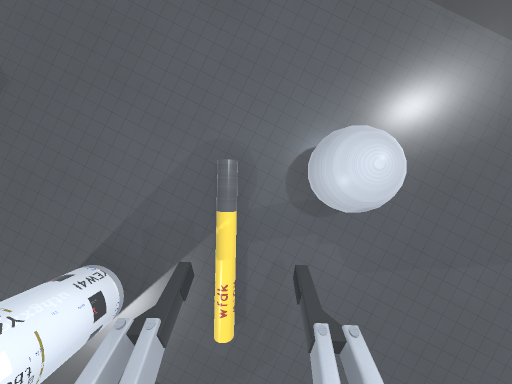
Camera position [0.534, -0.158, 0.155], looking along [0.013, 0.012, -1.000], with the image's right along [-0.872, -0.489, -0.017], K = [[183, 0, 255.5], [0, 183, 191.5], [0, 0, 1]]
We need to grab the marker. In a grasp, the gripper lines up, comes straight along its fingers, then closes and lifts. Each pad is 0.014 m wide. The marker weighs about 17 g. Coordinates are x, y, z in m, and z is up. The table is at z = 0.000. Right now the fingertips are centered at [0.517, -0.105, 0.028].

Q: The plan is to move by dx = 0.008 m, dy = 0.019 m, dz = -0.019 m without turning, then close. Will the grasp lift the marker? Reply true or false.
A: true

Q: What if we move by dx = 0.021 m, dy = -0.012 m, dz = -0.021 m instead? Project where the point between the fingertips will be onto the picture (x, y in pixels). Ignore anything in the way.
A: [229, 233]

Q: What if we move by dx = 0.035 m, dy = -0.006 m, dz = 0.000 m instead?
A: [203, 238]

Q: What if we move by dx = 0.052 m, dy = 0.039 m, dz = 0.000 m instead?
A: [150, 281]

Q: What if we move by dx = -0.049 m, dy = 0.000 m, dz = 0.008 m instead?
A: [307, 313]

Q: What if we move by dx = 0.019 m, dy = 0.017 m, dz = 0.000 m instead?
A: [207, 277]
